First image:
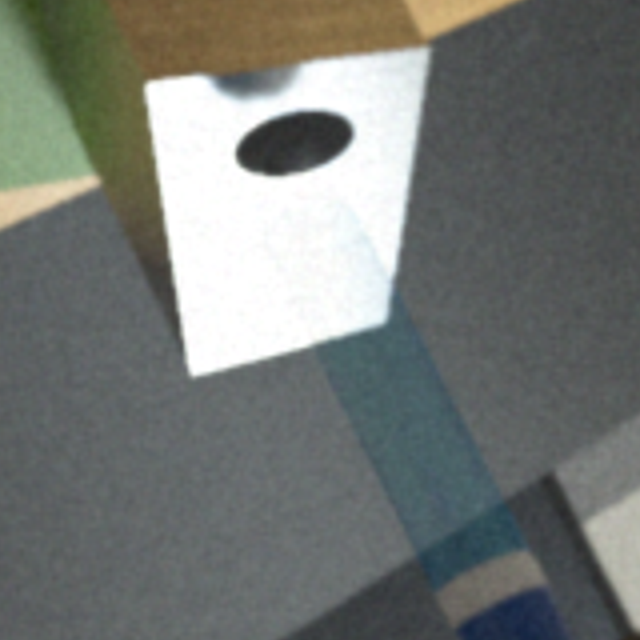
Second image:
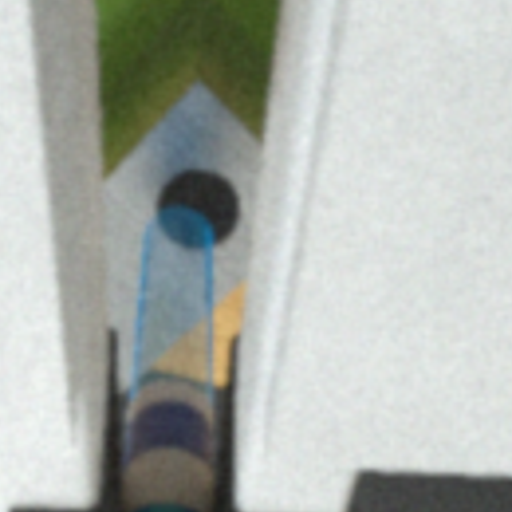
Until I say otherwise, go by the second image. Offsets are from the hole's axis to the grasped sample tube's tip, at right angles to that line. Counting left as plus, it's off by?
3 mm
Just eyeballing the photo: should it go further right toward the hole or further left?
It should go further right.
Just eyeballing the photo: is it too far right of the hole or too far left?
It's too far left.
